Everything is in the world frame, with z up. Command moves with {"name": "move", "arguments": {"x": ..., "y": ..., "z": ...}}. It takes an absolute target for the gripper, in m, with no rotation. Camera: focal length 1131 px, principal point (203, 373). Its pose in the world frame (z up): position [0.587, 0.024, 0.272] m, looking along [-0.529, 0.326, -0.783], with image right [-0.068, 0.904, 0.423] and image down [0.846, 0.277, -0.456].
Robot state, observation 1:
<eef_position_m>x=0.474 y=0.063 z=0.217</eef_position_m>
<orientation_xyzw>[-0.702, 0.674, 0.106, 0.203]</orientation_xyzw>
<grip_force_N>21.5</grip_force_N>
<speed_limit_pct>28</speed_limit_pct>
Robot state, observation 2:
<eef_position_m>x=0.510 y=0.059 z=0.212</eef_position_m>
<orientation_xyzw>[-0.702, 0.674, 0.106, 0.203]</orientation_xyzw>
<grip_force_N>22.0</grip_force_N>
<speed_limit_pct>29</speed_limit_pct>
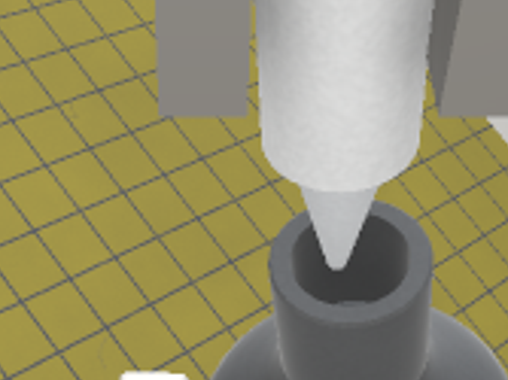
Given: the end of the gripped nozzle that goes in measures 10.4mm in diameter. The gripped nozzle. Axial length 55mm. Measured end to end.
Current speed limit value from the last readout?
29%
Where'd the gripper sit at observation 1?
x=0.474 y=0.063 z=0.217
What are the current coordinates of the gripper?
x=0.510 y=0.059 z=0.212
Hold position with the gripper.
{"name": "move", "arguments": {"x": 0.510, "y": 0.059, "z": 0.212}}
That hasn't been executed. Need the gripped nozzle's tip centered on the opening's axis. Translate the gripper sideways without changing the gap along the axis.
{"name": "move", "arguments": {"x": 0.508, "y": 0.060, "z": 0.213}}
